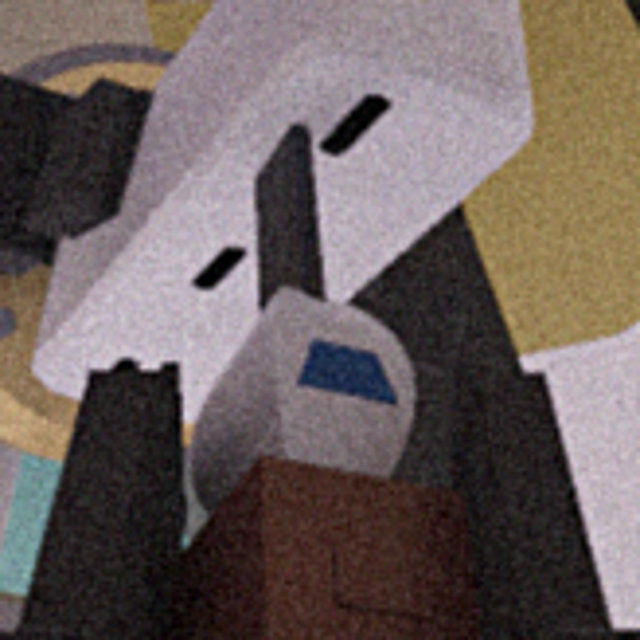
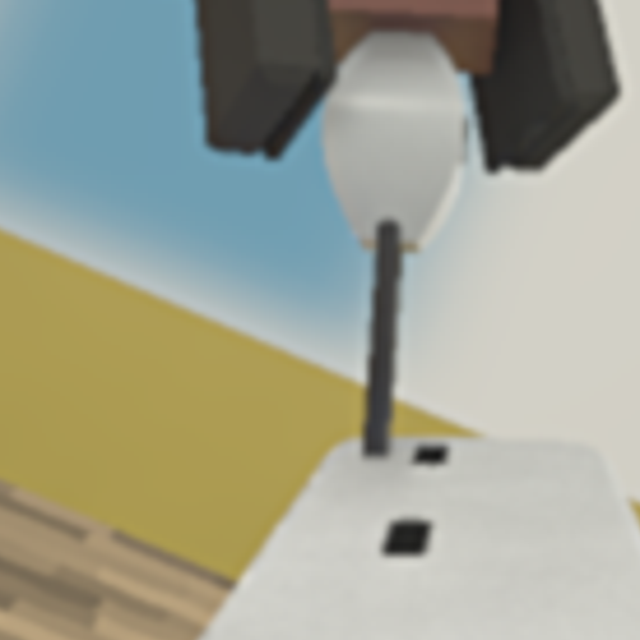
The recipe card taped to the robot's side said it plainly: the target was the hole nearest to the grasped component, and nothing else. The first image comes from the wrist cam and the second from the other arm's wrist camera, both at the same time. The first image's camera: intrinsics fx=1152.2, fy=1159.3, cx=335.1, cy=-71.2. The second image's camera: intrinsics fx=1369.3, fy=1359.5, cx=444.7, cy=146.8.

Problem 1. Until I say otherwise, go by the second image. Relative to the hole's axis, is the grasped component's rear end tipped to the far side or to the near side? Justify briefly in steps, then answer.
If it were straight, the grasped component would be seen about 79° from end-on
It's seen about 89° from end-on
Its rear end leans 89 - 79 = 10° to the far side, so its tip points to the near side
=> Far side
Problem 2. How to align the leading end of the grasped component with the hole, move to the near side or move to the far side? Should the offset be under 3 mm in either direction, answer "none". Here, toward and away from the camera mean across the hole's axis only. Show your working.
The second image: tip at (376, 457), hole at (431, 454)
The first image: tip at (281, 154), hole at (354, 125)
Let g be the gap along the axis, d the offset away from the second image's camera, and s the offset to the right in the second image
s ≈ -5.2 mm
In the second image it looks -0.3 mm out along the axis: 0.98 g + 0.18 d = -0.3
In the first image it looks 3.1 mm out along the axis: 0.8 g - 0.54 d + 0.26 s = 3.1
Solving: g = 0.9 mm, d = -6.8 mm
=> Far side
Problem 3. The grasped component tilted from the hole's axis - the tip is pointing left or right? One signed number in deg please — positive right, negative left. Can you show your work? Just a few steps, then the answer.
Tip at (376, 457)
30 mm back along its center line: (397, 142)
If it were straight, that would be at (382, 135)
The difference has a component of 14.5 px right
At about 10.54 px/mm, that's 14.5 / 10.54 = 1.4 mm
Its rear end leans asin(1.4 / 30) = 3° that way, so its tip points left
=> -3
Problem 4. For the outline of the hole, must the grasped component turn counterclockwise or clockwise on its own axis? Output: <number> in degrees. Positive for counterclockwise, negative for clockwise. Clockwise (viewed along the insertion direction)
-2
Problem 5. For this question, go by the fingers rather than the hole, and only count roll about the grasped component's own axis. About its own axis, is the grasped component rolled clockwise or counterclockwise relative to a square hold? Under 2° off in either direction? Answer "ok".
Clockwise
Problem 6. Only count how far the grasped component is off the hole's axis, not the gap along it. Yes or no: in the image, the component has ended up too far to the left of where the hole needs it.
Yes
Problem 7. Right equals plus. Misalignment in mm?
-5.2 mm
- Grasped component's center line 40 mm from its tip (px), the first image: (307, 542)
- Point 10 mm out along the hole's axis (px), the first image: (353, 210)
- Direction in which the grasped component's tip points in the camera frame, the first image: [-0.09, -0.59, 0.80]
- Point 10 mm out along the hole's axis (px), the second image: (432, 352)
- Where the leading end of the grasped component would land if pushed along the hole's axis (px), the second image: (375, 467)
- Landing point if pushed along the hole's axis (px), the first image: (281, 147)
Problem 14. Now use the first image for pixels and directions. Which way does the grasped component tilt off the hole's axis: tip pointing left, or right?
Left
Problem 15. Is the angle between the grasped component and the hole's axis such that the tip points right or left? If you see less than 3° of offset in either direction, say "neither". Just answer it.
Left
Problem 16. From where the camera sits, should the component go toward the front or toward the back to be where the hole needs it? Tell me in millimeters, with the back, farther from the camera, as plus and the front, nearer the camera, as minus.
-4.3 mm
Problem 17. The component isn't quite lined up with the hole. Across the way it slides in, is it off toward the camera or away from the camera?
away
